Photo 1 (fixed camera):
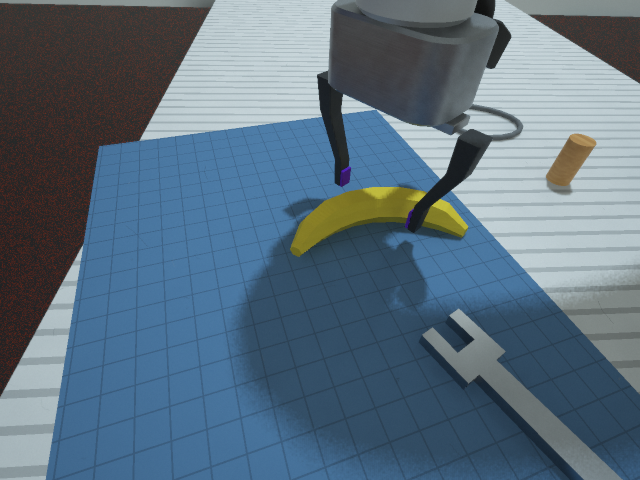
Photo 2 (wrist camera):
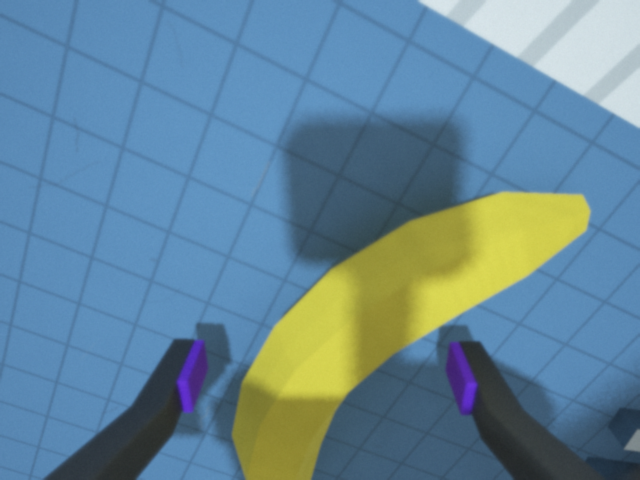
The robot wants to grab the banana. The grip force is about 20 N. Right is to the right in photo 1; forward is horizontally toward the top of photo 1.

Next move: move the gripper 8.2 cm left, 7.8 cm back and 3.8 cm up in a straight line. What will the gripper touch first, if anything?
Nothing
